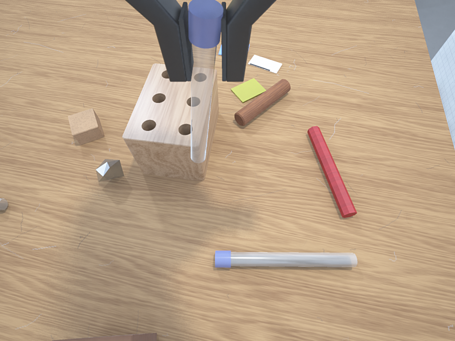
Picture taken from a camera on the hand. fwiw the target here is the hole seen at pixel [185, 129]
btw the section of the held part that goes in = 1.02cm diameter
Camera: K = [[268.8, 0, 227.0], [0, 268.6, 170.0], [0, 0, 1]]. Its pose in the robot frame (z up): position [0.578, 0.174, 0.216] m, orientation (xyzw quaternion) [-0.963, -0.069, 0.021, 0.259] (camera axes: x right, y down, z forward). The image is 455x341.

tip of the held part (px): [198, 157]
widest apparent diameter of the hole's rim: 15 px
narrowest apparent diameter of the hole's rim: 11 px
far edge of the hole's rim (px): [184, 123]
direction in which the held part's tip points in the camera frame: [-0.12, 0.46, 0.88]
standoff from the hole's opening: 5.3 mm
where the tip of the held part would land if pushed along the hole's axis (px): [198, 161]
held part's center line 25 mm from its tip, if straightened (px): [194, 135]

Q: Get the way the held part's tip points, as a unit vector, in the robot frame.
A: [-0.13, 0.03, -0.99]

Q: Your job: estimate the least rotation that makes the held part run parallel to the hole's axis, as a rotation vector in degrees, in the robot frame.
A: [-2, -8, 0]

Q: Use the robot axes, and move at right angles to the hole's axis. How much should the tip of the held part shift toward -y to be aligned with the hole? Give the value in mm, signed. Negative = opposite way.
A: -27.1

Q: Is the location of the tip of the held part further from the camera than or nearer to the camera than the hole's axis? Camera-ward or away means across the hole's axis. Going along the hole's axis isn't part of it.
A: nearer

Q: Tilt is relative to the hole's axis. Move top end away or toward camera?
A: away

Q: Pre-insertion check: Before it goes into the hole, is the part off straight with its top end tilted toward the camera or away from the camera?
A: Its top end is tilted 4.4° toward the camera.

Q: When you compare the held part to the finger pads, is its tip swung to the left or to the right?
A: left

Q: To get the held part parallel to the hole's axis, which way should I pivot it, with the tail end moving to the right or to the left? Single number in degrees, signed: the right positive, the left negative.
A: -6.5

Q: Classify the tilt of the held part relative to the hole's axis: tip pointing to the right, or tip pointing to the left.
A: left

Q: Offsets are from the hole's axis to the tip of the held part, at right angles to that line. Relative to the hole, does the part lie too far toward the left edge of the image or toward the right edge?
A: It lies too far toward the right edge.
